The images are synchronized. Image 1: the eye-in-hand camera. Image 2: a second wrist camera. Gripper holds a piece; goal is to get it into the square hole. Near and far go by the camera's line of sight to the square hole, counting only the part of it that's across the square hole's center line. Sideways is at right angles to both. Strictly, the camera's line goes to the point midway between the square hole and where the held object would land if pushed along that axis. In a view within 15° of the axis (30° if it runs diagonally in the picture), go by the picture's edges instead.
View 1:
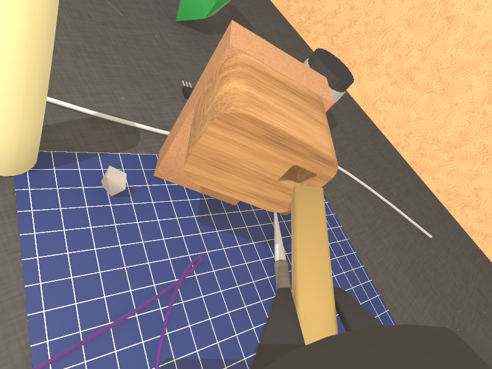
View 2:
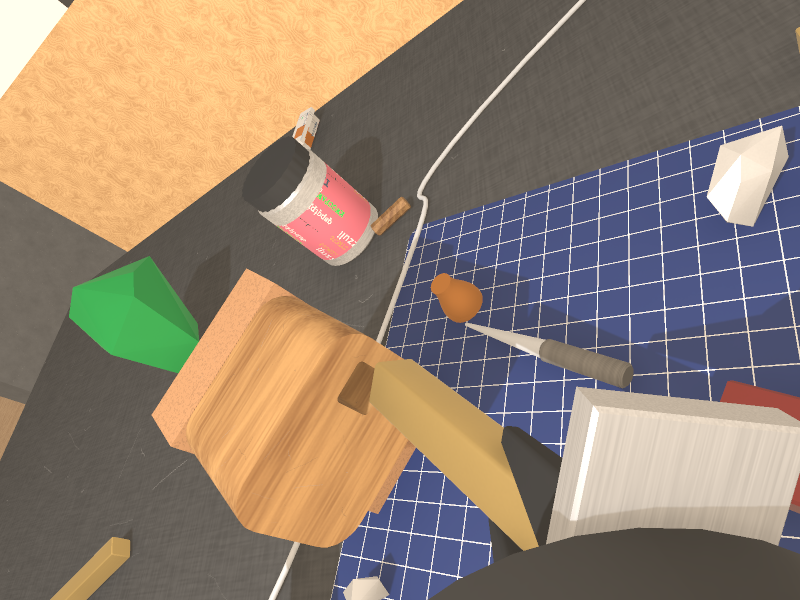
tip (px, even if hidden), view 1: (306, 195)
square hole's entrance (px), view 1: (297, 178)
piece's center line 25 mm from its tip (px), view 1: (308, 237)
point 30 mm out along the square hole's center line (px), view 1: (303, 230)
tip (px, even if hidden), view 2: (390, 380)
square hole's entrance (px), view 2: (363, 388)
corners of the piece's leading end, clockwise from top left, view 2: (376, 363), (411, 359), (404, 396), (369, 401)
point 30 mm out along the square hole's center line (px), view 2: (424, 430)
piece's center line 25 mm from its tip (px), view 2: (438, 421)
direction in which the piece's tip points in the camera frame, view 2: [-0.53, -0.32, 0.78]
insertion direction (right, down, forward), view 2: [-0.60, -0.24, 0.76]
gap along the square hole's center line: 6.5 mm
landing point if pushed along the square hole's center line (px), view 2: (378, 372)
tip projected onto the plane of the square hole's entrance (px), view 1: (305, 185)
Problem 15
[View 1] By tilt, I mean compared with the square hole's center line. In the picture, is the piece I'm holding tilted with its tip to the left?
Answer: No
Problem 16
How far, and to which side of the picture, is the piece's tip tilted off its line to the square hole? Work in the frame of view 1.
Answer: 4° to the right
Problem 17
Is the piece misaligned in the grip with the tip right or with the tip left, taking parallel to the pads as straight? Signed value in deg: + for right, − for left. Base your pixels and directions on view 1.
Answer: 5
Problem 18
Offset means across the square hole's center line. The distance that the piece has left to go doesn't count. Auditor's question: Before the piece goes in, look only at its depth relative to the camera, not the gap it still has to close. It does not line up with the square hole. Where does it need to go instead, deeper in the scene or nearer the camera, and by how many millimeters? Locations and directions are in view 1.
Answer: Nearer the camera, 5.9 mm
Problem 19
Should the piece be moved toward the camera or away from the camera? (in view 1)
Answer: toward the camera
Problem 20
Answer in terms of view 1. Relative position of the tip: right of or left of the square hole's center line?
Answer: right
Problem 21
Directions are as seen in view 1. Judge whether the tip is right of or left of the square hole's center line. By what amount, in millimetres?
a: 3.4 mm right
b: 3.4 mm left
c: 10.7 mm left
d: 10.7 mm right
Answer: a
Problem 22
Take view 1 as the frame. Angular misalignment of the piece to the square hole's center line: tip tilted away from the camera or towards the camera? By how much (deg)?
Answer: 5° away
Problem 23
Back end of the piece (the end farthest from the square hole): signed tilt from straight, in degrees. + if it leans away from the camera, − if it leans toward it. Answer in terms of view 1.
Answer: -5°
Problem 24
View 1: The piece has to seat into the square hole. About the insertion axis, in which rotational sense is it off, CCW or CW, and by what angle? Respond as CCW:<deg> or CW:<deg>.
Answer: CCW:31
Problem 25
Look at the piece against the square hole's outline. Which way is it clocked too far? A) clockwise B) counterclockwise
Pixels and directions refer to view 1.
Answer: B
